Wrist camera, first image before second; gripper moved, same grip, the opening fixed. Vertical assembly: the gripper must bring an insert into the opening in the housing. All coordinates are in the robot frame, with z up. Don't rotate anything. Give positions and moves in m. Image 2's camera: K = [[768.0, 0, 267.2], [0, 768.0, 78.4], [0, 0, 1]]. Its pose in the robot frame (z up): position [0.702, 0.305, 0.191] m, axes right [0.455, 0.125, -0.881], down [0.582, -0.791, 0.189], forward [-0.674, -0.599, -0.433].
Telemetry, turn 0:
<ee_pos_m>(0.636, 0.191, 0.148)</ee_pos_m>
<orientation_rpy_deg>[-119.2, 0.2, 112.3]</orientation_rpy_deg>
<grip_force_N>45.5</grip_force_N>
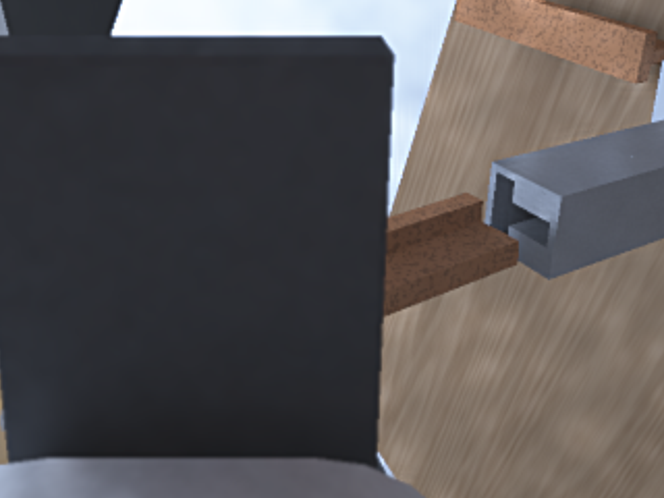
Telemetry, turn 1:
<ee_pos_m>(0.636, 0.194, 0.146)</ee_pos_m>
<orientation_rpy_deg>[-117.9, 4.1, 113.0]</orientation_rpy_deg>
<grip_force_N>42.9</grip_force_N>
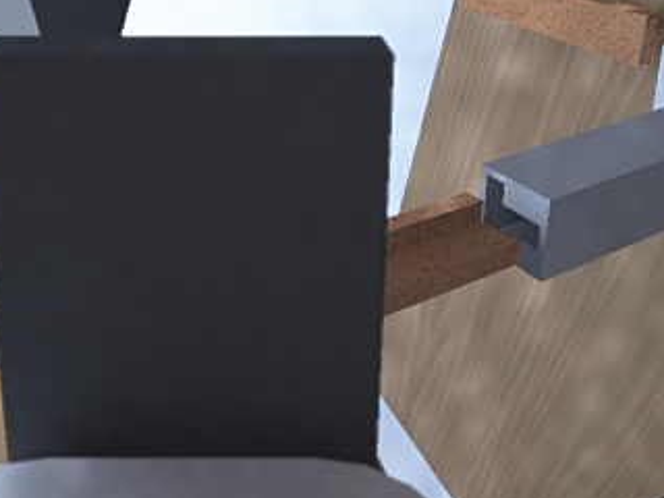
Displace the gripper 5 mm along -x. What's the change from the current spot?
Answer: (-0.005, 0.000, 0.000)
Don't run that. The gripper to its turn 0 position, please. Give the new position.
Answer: (0.636, 0.191, 0.148)
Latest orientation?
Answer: [-117.9, 4.1, 113.0]
